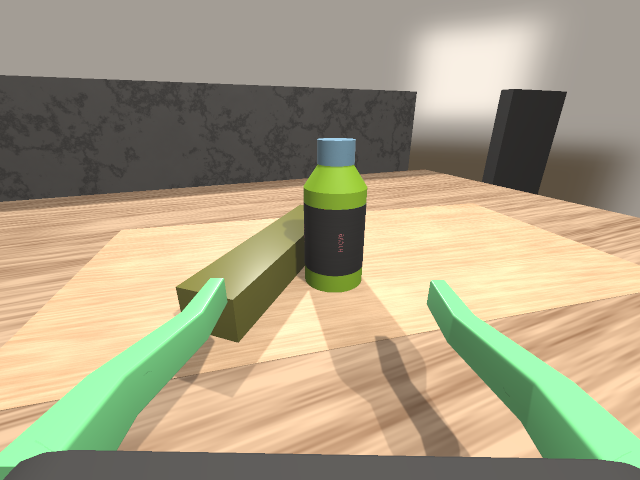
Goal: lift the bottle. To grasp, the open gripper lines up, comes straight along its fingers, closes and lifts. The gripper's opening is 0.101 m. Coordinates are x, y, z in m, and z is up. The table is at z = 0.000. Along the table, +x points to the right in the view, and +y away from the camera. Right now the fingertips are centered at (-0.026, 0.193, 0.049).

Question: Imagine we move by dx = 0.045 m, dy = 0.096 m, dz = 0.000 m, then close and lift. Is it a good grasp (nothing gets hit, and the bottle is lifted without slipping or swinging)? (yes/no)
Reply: no
